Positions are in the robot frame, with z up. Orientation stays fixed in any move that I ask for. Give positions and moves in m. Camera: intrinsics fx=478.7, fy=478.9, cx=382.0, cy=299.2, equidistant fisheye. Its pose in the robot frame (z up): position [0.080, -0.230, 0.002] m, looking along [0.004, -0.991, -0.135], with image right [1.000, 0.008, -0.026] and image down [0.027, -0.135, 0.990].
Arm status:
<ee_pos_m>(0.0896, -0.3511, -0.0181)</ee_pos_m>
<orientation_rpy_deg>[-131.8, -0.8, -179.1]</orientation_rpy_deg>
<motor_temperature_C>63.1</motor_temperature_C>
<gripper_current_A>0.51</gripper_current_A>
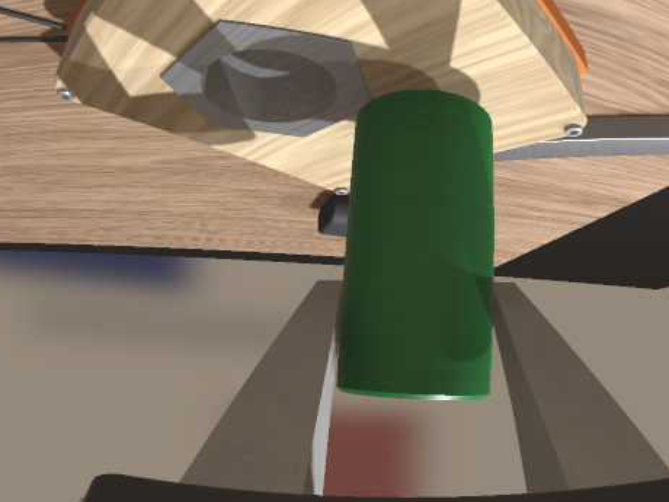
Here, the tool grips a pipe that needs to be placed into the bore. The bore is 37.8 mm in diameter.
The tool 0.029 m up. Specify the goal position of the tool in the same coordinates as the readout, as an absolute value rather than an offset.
(0.0896, -0.3511, 0.0109)
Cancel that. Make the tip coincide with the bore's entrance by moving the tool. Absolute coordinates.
(0.0473, -0.3437, -0.0250)
